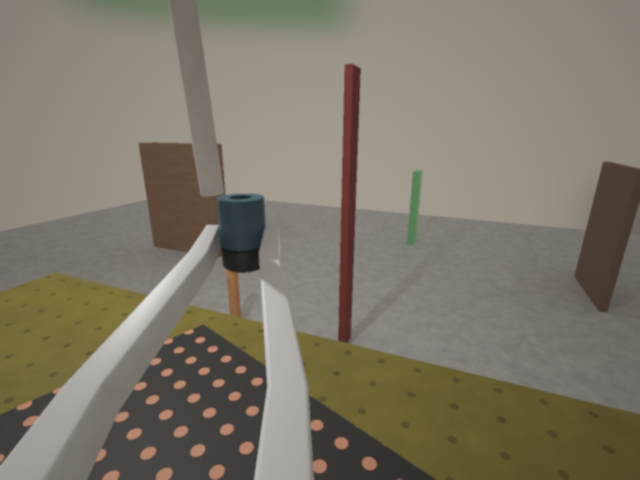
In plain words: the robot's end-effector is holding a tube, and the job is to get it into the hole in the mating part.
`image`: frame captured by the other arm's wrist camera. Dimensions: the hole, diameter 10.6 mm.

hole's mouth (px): (240, 197)
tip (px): (212, 194)
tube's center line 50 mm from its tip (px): (193, 69)
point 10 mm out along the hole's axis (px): (239, 175)
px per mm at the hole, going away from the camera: 0.4
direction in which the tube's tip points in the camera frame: [0.05, 0.95, 0.32]
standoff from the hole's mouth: 3 mm
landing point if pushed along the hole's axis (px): (213, 201)
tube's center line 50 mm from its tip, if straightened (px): (200, 69)

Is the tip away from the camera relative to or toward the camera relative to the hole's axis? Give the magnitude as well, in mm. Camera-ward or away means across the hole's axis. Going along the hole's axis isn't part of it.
Hard to tell from this view: somewhere between 11 mm toward and 0 mm. I'd look again from closer, or from another side.
